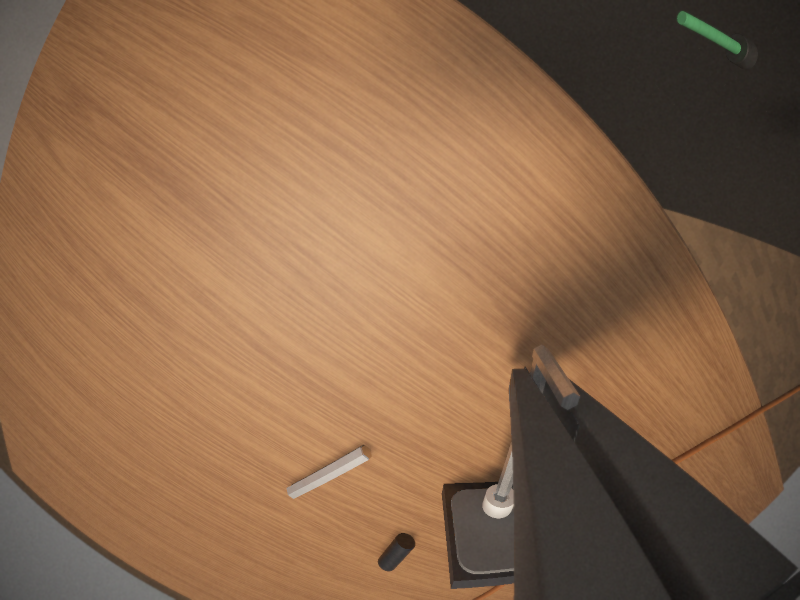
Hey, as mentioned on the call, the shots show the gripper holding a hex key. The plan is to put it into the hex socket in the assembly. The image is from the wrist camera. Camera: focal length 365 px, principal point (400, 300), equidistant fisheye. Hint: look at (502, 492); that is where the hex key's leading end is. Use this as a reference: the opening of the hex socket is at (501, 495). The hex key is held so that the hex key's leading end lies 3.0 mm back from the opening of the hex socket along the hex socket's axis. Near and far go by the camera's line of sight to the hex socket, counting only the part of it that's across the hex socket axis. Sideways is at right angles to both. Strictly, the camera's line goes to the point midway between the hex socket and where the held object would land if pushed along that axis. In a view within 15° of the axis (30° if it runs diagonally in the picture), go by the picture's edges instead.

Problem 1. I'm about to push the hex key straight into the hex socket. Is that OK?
Yes. It's lined up and straight, so push it straight in.
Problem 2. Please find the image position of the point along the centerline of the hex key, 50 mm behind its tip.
(525, 421)
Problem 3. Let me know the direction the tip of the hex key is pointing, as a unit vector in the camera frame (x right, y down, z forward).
[-0.04, 0.93, 0.37]
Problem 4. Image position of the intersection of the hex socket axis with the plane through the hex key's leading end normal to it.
(502, 492)
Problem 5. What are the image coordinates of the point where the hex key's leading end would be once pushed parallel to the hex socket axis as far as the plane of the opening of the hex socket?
(501, 495)
